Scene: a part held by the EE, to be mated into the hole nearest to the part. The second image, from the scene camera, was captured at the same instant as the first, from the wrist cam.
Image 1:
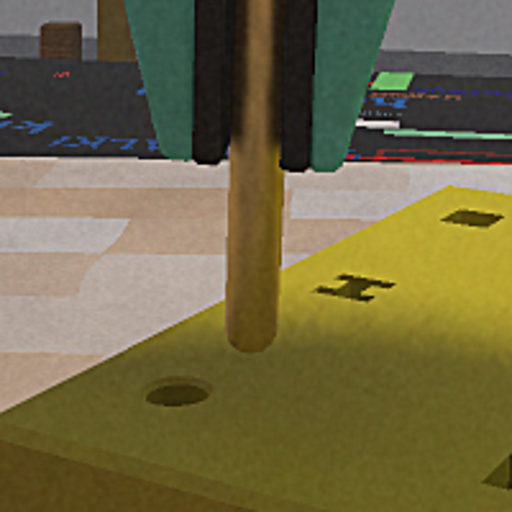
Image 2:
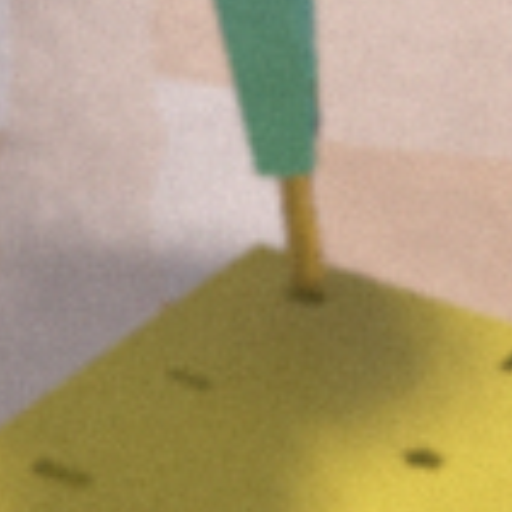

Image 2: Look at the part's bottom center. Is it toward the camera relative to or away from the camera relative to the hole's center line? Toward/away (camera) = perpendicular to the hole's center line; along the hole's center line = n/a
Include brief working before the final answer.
Image 2: bottom at [309, 287], hole at [305, 293]
Image 1: bottom at [250, 348], hole at [177, 391]
Let g be the gap along the axis, d the offset away from image 2's camera, and s the offset to the right in image 2
s ≈ 0.4 mm
In image 2 it looks 0.8 mm out along the axis: 0.9 g + 0.43 d = 0.8
In image 1 it looks 5.9 mm across the axis (right is positive): -0.98 d + 0.21 s = 5.9
Solving: g = 3.7 mm, d = -5.9 mm
=> Toward

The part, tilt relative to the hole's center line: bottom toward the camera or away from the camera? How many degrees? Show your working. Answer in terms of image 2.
If it were straight, the part would be seen about 65° from end-on
It's seen about 62° from end-on
Its upper end leans 65 - 62 = 3° toward the camera, so its bottom points away from the camera
=> Away, 3°

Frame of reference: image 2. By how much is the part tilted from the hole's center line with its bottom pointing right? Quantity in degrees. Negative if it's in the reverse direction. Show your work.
Bottom at [309, 287]
10 mm back along its center line: [299, 213]
If it were straight, that would be at [318, 211]
The difference has a component of 18.4 px left
At about 8.46 px/mm, that's 18.4 / 8.46 = 2.2 mm
Its upper end leans asin(2.2 / 10) = 13° that way, so its bottom points right
=> 13
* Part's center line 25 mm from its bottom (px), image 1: [260, 65]
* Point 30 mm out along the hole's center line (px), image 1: [180, 28]
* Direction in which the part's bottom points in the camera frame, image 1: [-0.08, 0.94, 0.32]
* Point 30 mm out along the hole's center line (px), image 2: [331, 66]
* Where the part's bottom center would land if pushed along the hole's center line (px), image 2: [306, 314]
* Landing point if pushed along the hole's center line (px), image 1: [250, 391]

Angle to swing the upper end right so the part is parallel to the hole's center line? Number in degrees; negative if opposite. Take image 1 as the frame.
-1
